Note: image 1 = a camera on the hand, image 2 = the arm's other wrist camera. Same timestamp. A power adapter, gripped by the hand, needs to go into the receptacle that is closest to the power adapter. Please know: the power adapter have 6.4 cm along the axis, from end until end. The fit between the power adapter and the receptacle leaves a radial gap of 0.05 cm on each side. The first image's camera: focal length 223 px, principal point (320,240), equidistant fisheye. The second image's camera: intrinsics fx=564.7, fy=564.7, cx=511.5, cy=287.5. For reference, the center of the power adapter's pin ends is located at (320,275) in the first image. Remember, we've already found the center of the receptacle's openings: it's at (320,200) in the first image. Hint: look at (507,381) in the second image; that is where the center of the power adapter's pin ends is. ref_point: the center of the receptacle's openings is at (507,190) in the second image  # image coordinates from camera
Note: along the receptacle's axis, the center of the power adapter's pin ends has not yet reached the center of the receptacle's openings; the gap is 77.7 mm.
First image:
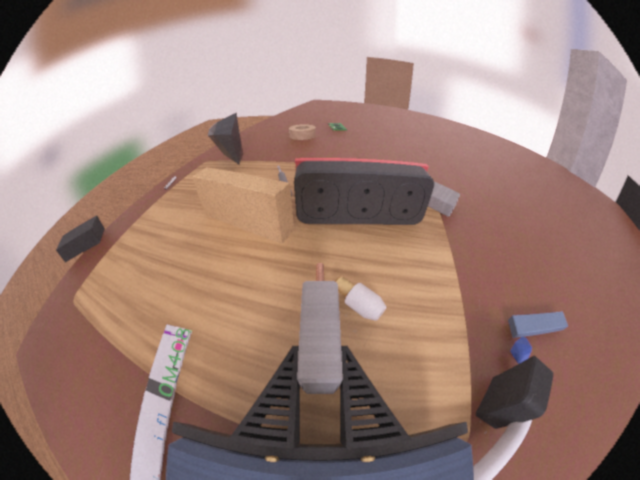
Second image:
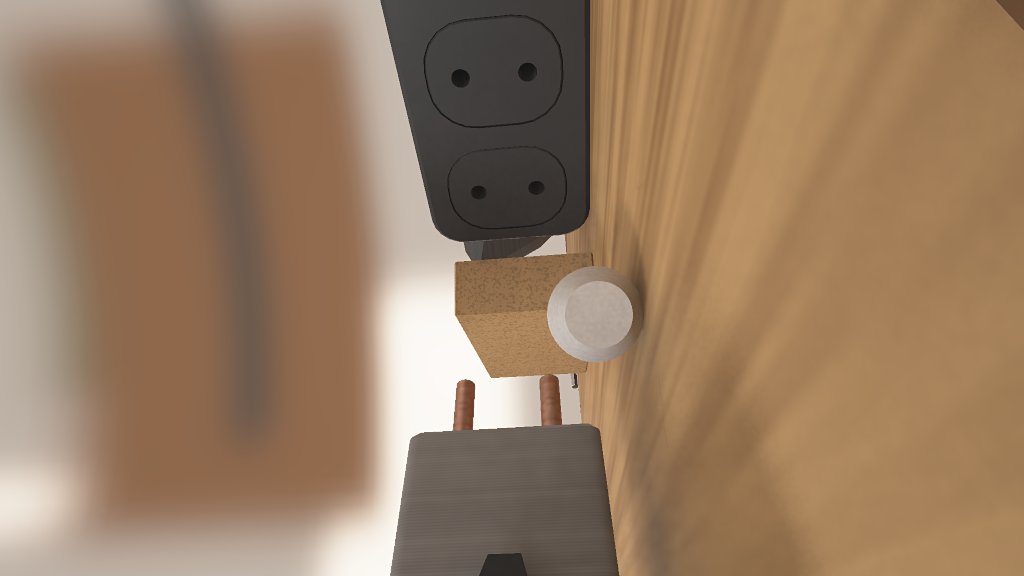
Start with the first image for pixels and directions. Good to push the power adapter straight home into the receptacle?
Yes. It's lined up and straight, so slide it straight in.
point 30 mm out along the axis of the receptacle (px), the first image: (320,222)
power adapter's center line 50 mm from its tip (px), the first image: (320,360)
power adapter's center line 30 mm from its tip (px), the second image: (506,508)
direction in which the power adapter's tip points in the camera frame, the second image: [0.00, -0.69, 0.73]
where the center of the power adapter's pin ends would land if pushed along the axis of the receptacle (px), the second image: (508,190)
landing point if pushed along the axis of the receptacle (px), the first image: (320,200)
